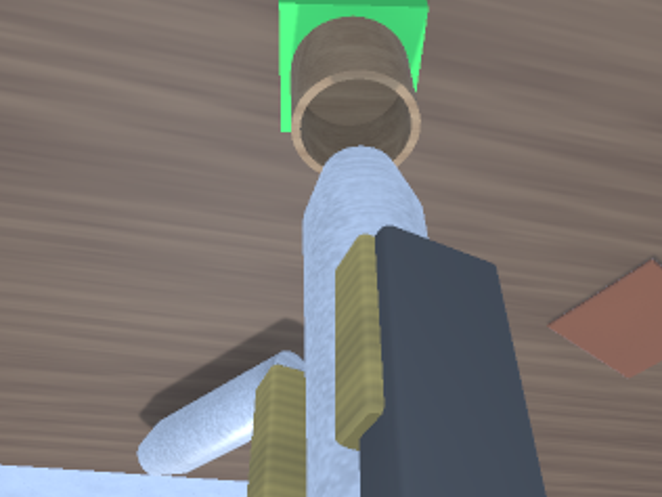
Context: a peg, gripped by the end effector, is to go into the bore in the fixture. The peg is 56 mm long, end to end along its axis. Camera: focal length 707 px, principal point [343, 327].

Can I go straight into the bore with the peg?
Yes. It's lined up and straight, so slide it straight in.
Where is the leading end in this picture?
[358, 177]
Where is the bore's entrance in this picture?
[356, 129]
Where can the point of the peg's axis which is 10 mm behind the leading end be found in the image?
[363, 223]
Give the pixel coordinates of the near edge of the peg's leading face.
[355, 146]
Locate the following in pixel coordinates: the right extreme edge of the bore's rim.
[411, 122]
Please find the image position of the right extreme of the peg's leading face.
[396, 173]
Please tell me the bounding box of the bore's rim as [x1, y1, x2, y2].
[300, 79, 411, 174]
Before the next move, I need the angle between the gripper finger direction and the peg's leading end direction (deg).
2°
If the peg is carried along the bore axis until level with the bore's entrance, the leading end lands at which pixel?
[353, 129]
